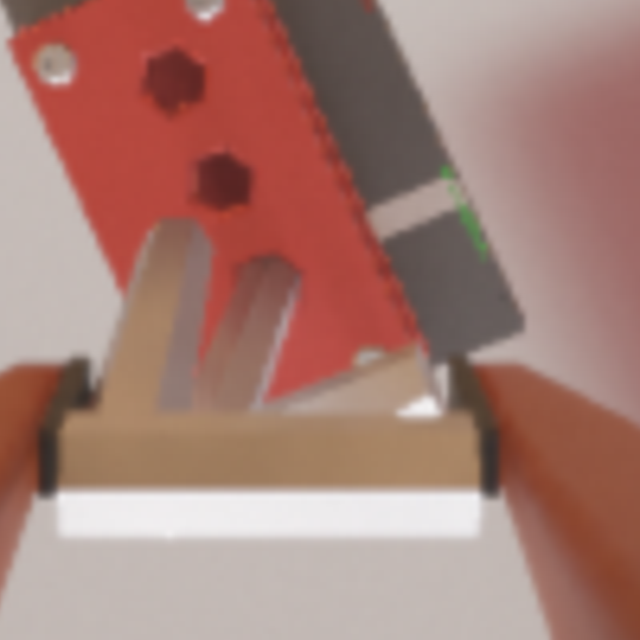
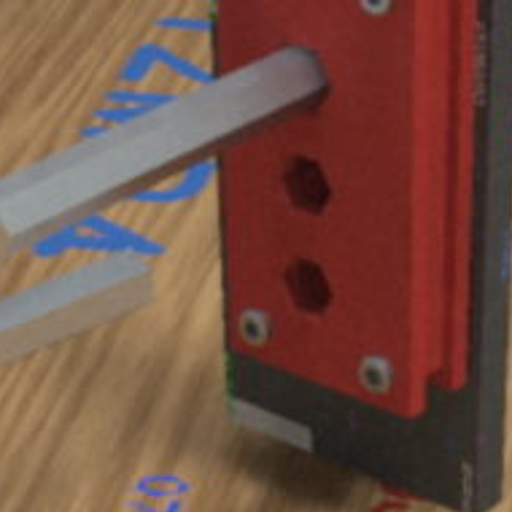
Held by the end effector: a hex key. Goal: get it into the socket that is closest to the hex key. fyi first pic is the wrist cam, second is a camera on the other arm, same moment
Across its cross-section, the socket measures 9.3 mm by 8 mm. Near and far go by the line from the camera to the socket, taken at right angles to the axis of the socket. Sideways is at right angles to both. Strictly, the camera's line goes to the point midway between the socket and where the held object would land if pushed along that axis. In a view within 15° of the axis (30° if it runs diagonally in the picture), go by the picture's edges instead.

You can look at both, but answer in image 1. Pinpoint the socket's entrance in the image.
(221, 184)
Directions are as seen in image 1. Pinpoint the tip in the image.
(177, 248)
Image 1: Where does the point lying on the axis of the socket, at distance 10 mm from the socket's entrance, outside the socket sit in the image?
(210, 203)
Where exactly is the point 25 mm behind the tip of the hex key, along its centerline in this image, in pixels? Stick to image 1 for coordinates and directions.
(164, 303)
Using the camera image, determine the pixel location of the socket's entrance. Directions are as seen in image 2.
(302, 186)
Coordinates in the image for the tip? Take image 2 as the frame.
(137, 277)
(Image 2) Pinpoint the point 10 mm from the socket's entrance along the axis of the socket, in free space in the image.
(255, 210)
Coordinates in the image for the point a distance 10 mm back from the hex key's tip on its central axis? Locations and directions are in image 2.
(76, 302)
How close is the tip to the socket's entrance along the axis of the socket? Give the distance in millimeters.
33.4 mm
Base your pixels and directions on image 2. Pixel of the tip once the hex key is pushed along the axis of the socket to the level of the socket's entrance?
(301, 191)
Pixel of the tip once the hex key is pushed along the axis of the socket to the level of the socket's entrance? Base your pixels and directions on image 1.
(219, 179)
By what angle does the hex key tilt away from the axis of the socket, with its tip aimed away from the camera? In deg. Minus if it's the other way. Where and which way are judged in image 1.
6
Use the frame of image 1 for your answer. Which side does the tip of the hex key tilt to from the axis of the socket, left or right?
left
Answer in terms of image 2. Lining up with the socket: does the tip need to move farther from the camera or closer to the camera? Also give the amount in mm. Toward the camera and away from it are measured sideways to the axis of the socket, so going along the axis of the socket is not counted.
0.5 mm closer
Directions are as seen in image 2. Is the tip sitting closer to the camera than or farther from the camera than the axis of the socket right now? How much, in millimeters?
0.5 mm farther
